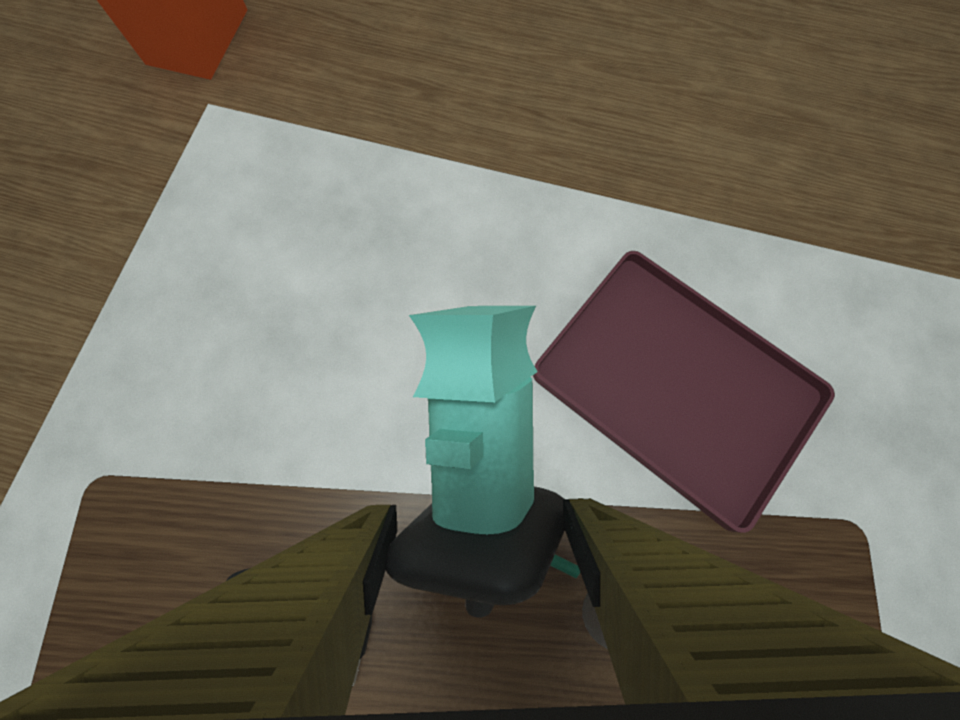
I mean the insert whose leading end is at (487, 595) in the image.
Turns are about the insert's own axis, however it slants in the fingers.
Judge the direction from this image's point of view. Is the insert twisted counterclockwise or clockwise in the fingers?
clockwise
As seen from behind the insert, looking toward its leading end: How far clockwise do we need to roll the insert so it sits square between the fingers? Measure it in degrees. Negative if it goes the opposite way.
-21.0
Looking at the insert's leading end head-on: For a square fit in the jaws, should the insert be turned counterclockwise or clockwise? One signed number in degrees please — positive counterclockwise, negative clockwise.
-21.0
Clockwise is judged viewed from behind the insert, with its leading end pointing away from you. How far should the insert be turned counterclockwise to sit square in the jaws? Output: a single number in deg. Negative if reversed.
21.0
